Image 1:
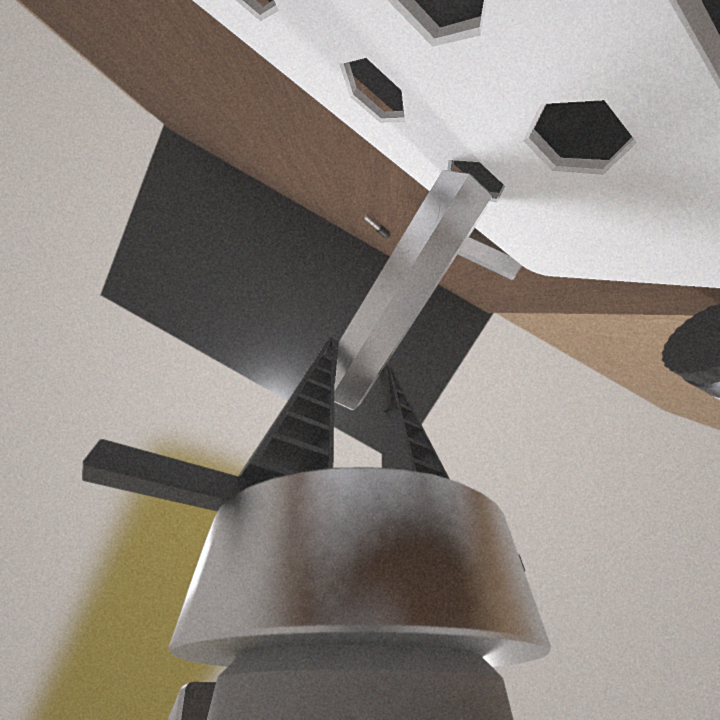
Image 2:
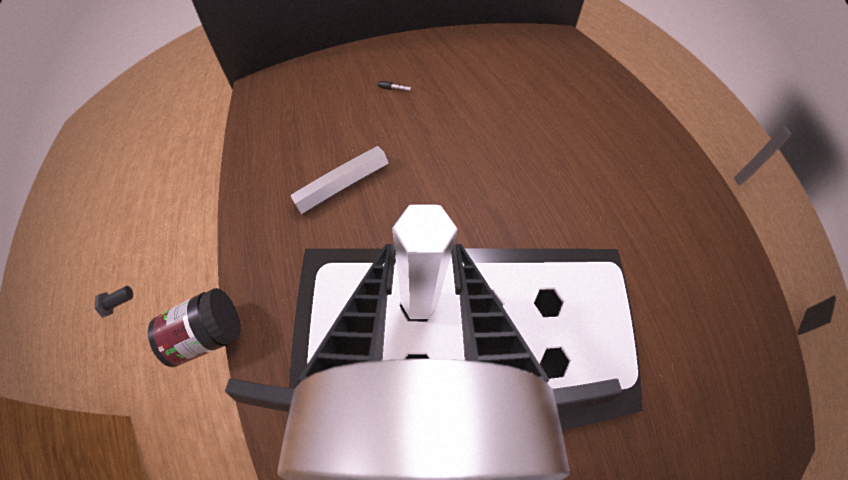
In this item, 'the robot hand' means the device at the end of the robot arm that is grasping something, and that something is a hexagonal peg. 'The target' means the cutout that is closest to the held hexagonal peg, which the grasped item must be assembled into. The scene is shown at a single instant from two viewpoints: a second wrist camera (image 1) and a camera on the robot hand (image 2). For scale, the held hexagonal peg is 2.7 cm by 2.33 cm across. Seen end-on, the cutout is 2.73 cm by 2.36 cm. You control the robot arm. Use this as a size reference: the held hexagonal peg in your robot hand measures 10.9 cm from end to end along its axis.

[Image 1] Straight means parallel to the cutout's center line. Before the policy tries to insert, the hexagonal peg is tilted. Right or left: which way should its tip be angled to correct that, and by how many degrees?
Left, 2 degrees
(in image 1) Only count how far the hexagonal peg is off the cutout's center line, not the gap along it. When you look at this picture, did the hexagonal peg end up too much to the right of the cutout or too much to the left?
left
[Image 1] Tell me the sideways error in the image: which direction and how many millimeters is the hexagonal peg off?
Left, 1.4 mm
